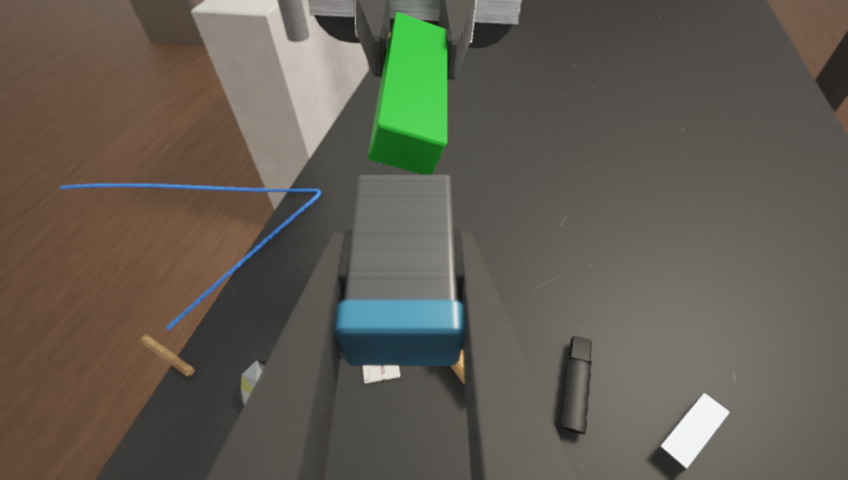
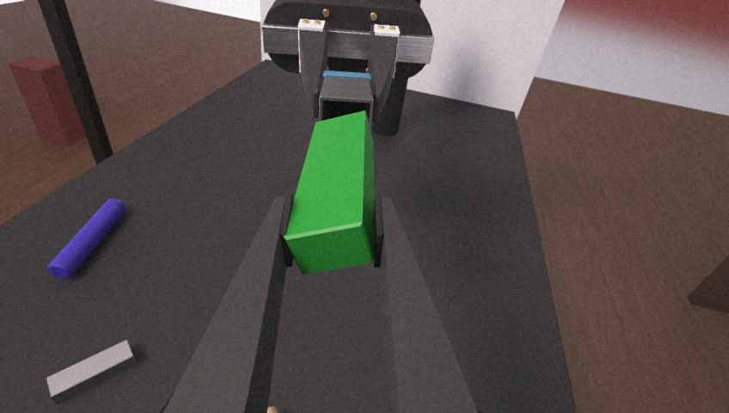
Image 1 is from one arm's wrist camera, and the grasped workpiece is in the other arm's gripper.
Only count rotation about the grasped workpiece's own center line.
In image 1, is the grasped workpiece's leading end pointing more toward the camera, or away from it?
Toward
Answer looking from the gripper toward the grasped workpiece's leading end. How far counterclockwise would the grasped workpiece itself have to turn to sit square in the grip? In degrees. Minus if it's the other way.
-16
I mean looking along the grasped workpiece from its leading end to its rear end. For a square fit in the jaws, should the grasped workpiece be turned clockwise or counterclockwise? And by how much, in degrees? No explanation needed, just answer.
Counterclockwise, 16°
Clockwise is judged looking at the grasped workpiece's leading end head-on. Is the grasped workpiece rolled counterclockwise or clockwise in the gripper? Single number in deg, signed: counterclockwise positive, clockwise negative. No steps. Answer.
-16
